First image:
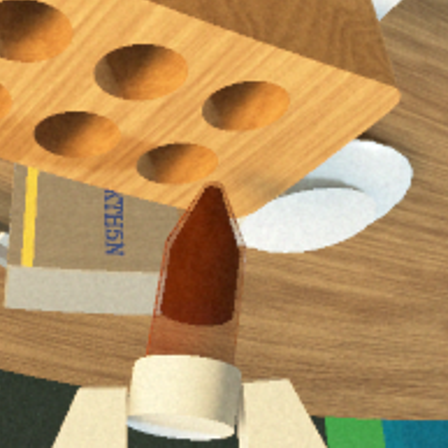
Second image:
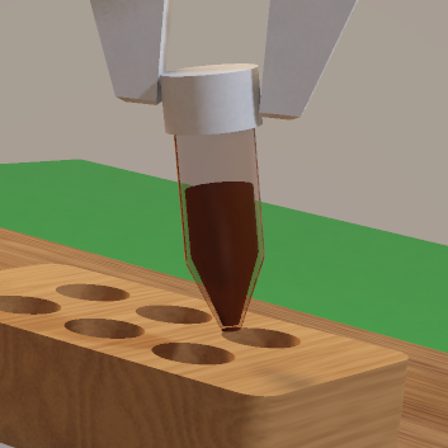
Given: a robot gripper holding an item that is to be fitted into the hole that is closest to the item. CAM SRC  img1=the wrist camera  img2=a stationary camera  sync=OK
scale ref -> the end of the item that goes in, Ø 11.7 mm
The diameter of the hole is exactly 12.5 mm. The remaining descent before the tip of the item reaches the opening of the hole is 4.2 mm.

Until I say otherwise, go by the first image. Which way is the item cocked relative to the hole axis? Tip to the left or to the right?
right
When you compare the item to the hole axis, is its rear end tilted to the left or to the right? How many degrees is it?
10° left
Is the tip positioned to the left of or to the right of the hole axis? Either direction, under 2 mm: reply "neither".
right
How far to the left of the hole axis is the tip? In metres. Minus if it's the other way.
-0.0052
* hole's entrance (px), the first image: [177, 164]
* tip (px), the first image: [213, 185]
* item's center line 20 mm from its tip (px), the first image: [197, 306]
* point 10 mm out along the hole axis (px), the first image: [180, 221]
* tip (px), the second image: [231, 329]
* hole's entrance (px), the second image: [193, 353]
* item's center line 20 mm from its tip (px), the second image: [219, 195]
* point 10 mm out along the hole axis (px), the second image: [199, 287]
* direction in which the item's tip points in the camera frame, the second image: [0.09, 0.96, 0.25]
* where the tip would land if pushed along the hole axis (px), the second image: [228, 357]
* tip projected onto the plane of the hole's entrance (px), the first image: [211, 162]
